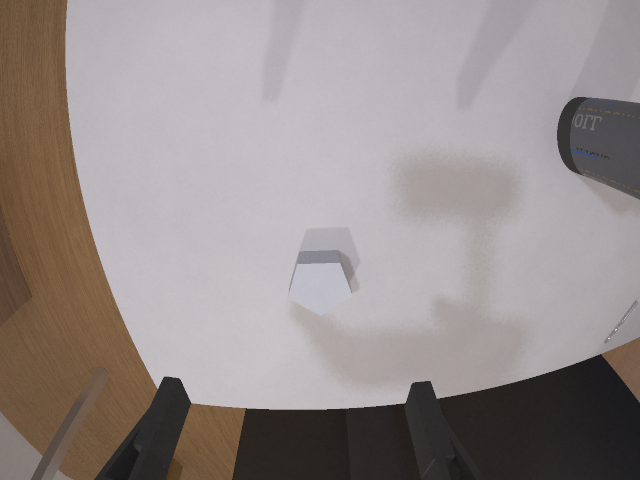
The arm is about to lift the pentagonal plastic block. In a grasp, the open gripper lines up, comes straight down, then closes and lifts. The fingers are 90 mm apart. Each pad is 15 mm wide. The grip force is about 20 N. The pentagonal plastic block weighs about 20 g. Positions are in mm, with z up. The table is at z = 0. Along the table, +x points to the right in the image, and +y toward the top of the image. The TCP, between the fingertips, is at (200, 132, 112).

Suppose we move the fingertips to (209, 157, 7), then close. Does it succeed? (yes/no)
no

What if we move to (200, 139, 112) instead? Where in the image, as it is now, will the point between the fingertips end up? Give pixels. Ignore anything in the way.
(292, 388)

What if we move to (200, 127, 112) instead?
(294, 407)

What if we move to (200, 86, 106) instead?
(299, 440)

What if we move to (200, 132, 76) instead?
(298, 339)

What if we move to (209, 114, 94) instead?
(317, 391)

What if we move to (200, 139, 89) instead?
(296, 348)

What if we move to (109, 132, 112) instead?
(102, 374)

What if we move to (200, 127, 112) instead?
(294, 406)
